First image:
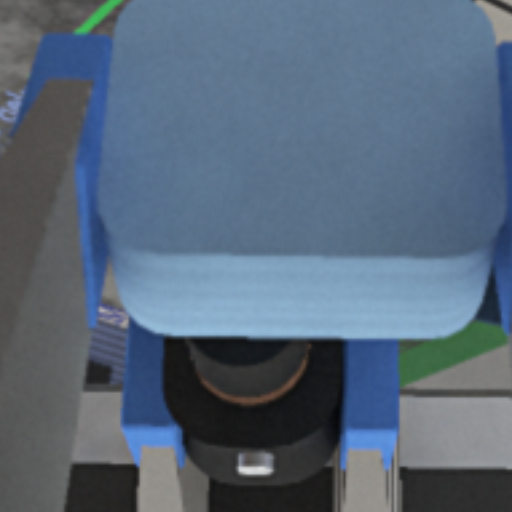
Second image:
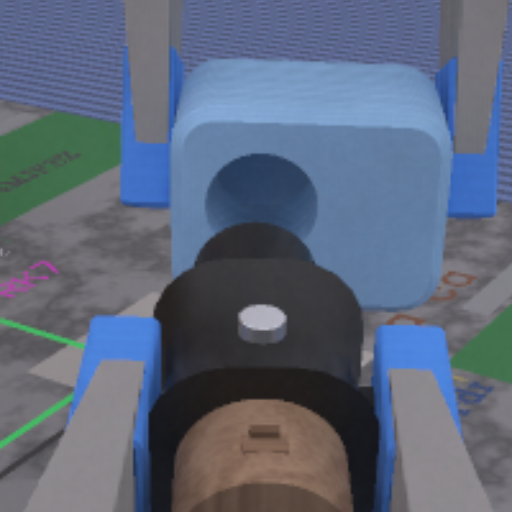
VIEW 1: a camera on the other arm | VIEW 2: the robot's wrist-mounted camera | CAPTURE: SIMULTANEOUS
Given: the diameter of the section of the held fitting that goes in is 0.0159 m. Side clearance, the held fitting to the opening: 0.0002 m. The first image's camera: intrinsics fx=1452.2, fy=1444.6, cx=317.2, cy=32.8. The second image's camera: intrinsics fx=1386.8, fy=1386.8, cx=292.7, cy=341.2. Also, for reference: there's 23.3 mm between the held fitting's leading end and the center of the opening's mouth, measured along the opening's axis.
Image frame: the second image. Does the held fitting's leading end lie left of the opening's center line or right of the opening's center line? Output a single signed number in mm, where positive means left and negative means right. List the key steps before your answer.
Tip at (254, 273), opening at (261, 206)
Gap along the axis ≈ 23.3 mm
Pushed straight in, it lands at (258, 201)
Its miss has a component of 3.4 px left
Scale that way ≈ 6.99 px/mm
Offset = 3.4 / 6.99 = 0.5 mm
=> 0.5
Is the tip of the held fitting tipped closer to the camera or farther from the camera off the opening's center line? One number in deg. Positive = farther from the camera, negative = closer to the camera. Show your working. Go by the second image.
If it were straight, the held fitting would be seen about 26° from end-on
It's seen about 30° from end-on
Its tail end leans 30 - 26 = 4° farther from the camera, so its tip points closer to the camera
=> -4
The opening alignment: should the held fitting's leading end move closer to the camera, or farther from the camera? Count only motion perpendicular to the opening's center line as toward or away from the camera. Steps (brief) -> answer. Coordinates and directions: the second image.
The second image: tip at (254, 273), opening at (261, 206)
The first image: tip at (242, 309), opening at (241, 222)
Let g be the gap along the axis, d the offset away from the second image's camera, and s the offset to the right in the second image
s ≈ -0.5 mm
In the second image it looks 8.6 mm out along the axis: 0.4 g + 0.92 d = 8.6
In the first image it looks 10.9 mm out along the axis: 0.44 g - 0.9 d + 0.07 s = 10.9
Solving: g = 23.3 mm, d = -0.8 mm
=> Farther
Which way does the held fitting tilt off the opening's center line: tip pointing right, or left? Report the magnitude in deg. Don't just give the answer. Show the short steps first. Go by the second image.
Tip at (254, 273)
30 mm back along its center line: (259, 410)
If it were straight, that would be at (248, 396)
The difference has a component of 11.7 px right
At about 9.1 px/mm, that's 11.7 / 9.1 = 1.3 mm
Its tail end leans asin(1.3 / 30) = 2° that way, so its tip points left
=> 2° left
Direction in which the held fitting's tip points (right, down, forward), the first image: [-0.03, -0.50, -0.87]
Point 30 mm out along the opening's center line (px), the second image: (256, 303)
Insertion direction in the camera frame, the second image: [0.00, -0.49, 0.87]
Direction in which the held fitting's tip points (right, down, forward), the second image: [-0.04, -0.54, 0.84]
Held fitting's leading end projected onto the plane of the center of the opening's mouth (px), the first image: (236, 228)
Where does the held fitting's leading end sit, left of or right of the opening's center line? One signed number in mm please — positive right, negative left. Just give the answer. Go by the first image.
-0.6
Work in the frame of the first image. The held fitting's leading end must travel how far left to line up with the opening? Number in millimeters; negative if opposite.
-0.6
